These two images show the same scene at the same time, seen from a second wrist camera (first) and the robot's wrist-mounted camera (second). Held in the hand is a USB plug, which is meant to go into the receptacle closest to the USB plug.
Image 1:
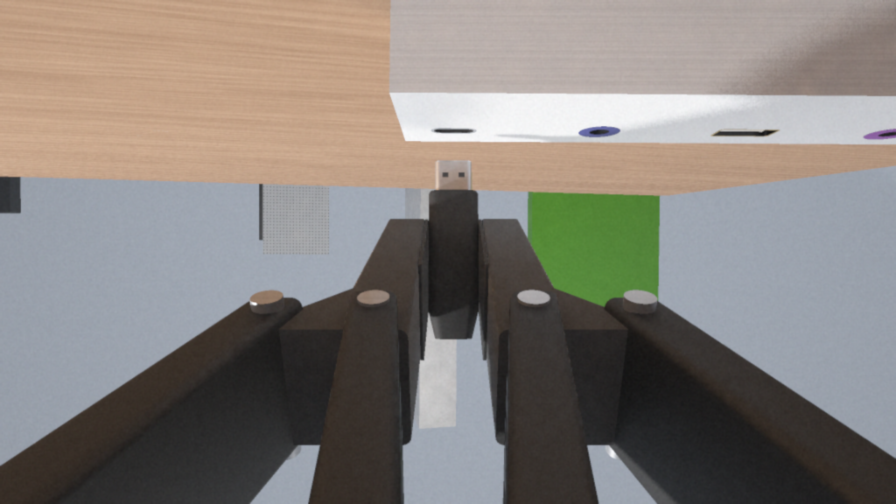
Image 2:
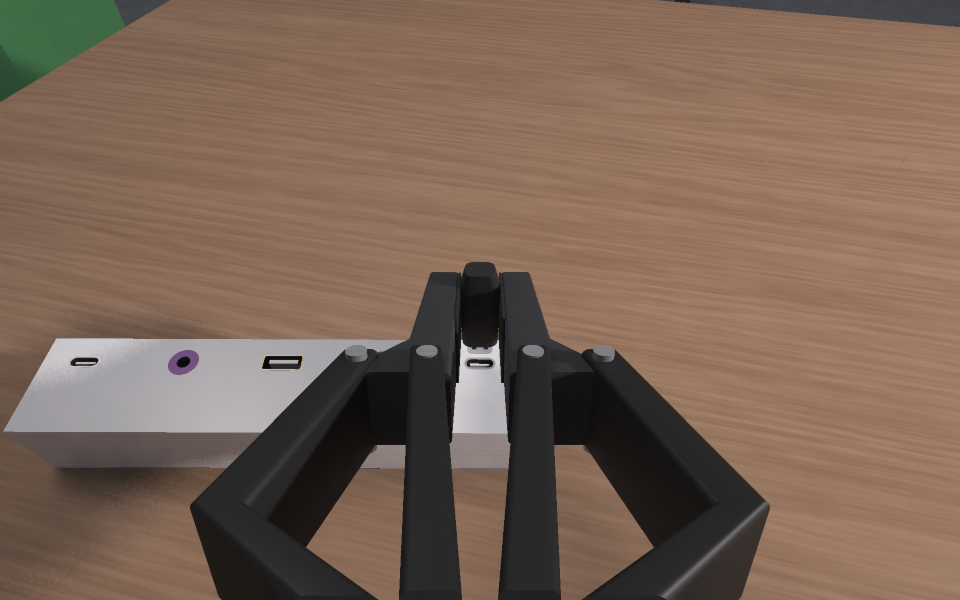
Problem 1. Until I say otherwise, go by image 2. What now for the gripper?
It's lined up and straight, so guide it straight in.
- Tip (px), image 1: (453,161)
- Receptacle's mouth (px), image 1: (453,130)
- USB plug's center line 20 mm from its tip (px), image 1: (453,249)
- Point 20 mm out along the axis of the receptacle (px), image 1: (453,218)
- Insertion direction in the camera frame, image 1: [0.01, -1.00, 0.05]
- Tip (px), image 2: (479,350)
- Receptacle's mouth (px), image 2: (479,363)
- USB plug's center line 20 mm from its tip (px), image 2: (479,313)
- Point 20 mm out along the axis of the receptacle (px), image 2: (480,328)
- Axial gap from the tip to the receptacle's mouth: 7 mm
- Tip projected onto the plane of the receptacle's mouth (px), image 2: (479,362)
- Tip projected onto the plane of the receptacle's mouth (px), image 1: (453,131)
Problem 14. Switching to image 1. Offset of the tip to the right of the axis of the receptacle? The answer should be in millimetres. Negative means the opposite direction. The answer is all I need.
0
